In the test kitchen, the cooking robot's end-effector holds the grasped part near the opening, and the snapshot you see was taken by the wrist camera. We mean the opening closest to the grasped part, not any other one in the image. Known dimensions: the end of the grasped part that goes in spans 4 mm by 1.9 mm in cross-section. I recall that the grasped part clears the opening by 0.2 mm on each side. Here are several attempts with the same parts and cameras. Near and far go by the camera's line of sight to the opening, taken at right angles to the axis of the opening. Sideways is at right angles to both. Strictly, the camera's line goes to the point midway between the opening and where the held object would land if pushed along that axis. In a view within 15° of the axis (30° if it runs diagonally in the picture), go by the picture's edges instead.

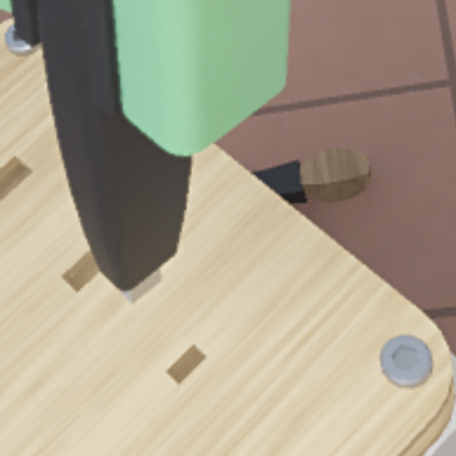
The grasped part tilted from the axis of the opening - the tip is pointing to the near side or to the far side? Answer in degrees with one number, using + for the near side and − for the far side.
1

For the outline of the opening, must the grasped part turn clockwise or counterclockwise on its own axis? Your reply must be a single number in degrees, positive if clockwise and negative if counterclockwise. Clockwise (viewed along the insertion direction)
1

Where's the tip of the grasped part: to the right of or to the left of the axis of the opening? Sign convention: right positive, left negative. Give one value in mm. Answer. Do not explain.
-0.4

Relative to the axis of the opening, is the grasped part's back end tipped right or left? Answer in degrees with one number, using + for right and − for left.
12

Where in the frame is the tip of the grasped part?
(140, 287)

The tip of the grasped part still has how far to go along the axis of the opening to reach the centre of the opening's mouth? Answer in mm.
17.3 mm

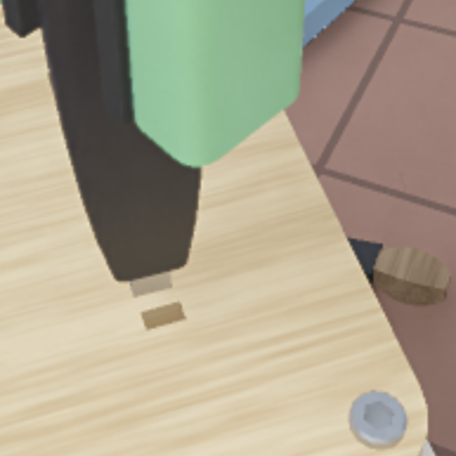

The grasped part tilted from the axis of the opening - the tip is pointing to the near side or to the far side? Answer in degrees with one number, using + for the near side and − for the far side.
0

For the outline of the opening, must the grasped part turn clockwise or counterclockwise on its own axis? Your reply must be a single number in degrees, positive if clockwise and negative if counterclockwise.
-2

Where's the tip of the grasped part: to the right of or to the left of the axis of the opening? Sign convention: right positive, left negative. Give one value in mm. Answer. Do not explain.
-1.0

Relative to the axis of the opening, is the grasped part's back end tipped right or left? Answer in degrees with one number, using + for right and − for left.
-1

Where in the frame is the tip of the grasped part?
(150, 285)

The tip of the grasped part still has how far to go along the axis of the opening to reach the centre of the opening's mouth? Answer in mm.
6.0 mm

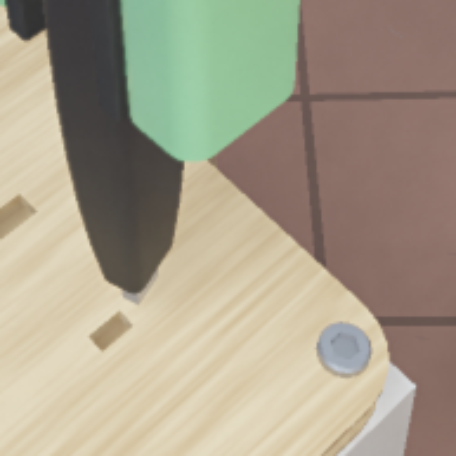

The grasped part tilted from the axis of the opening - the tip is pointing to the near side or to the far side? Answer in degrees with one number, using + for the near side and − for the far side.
5

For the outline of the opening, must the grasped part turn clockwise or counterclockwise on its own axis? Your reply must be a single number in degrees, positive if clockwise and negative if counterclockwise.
18

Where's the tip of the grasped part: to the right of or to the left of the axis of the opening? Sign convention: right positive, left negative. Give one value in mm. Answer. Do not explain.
3.0

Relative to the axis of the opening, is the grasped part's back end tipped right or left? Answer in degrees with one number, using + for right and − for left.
-3

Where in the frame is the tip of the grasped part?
(140, 287)

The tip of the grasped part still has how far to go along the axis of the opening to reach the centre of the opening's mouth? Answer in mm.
5.1 mm

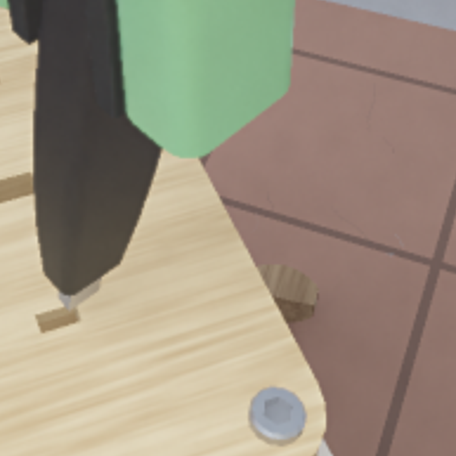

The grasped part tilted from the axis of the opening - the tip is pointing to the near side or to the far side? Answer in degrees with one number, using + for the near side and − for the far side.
0

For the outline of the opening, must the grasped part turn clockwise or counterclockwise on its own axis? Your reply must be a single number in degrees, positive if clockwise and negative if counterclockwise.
21

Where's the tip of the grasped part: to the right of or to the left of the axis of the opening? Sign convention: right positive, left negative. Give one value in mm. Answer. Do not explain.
2.0

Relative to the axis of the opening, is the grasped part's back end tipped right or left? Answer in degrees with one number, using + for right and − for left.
4

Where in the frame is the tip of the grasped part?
(78, 294)

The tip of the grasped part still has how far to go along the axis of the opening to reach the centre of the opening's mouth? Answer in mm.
3.0 mm

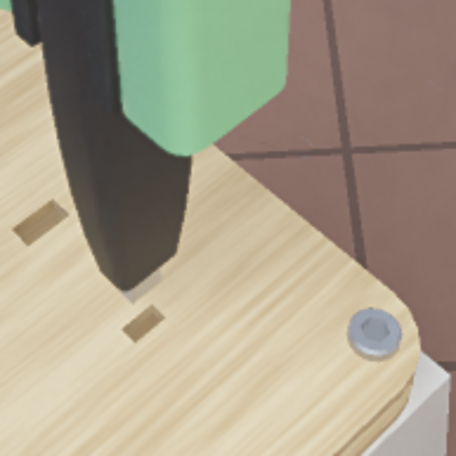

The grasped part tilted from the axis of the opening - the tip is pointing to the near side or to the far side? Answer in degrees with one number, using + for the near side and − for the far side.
0

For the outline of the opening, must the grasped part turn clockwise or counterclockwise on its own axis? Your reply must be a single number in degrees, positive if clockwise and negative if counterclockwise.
0

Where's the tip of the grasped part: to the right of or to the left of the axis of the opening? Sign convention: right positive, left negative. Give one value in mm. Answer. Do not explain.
0.0

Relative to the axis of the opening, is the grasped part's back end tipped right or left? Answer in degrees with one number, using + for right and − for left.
0

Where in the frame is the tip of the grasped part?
(140, 287)

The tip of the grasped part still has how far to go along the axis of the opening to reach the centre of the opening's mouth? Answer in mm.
7.0 mm

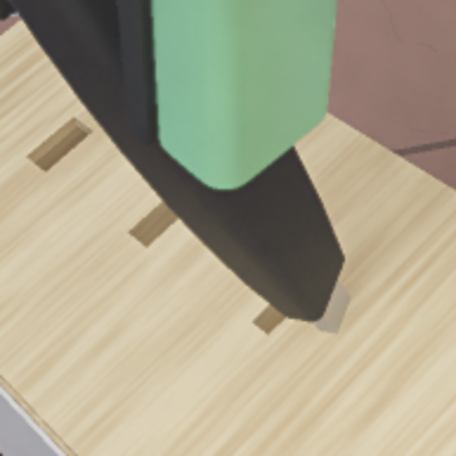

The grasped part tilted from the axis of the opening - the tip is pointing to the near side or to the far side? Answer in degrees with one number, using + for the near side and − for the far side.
5

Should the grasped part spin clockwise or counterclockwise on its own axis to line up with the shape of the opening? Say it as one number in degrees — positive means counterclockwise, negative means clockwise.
-21

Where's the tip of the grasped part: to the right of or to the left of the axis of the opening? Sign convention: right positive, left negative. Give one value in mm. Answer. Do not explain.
5.4

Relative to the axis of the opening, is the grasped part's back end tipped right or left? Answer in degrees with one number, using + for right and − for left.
-13

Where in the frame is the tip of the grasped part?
(335, 315)

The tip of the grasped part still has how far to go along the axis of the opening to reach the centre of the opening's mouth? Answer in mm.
0.5 mm

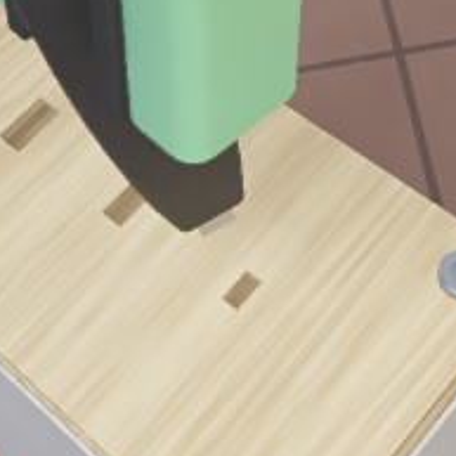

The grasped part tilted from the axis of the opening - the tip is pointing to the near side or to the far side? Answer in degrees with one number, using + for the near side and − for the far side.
-4

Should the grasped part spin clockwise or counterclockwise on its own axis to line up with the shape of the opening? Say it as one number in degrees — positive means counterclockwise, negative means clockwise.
22

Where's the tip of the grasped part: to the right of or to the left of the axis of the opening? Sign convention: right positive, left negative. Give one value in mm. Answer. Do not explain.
-1.4

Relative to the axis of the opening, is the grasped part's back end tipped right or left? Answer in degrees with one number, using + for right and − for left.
-7

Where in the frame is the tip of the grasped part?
(215, 221)

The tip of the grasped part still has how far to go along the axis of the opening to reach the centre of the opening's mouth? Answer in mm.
12.7 mm

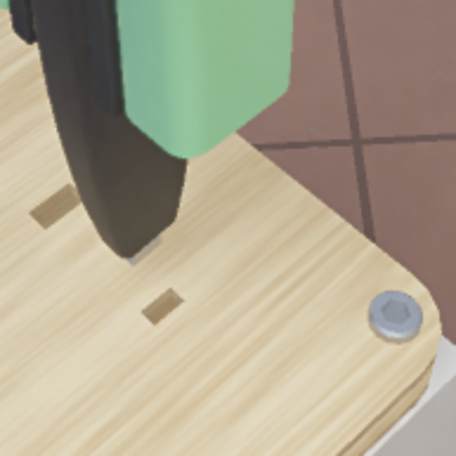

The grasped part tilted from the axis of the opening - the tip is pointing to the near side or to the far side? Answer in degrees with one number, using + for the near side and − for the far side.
-6

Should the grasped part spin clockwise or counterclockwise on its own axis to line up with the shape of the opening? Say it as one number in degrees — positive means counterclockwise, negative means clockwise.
0

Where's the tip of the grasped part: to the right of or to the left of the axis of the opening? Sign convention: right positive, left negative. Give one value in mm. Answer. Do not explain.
-1.8

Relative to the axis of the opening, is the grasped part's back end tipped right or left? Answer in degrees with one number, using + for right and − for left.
-1

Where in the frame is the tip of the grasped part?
(141, 249)

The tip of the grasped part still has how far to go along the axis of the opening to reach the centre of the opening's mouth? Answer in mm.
5.5 mm
